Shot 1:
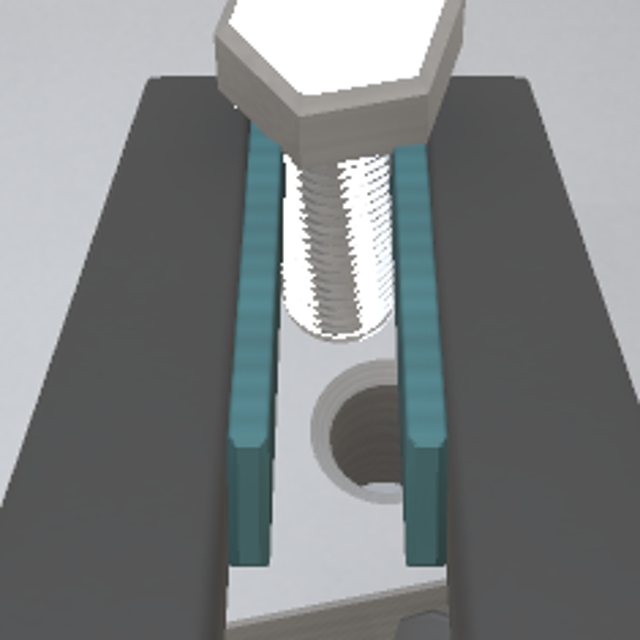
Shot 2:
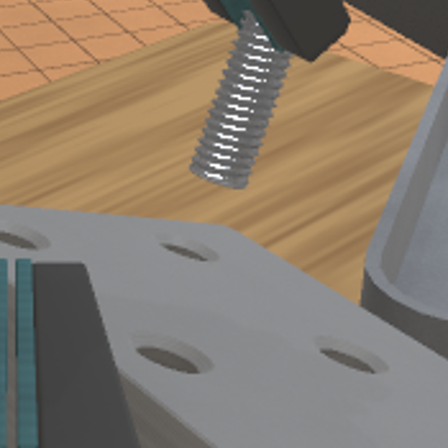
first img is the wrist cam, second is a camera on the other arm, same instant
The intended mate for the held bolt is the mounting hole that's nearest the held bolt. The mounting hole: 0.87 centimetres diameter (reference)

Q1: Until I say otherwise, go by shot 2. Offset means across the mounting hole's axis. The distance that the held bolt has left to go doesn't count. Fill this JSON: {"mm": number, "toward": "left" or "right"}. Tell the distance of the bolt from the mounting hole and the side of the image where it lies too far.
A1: {"mm": 1.9, "toward": "left"}

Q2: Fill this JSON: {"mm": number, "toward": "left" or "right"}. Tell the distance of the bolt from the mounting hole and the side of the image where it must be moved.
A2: {"mm": 1.9, "toward": "right"}

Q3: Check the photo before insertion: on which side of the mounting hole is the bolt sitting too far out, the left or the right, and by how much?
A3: The left, 1.9 mm

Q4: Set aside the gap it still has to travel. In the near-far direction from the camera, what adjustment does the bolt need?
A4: Move it nearer the camera.

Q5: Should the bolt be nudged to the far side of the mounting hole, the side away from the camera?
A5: No

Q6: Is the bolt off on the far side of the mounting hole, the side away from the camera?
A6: Yes
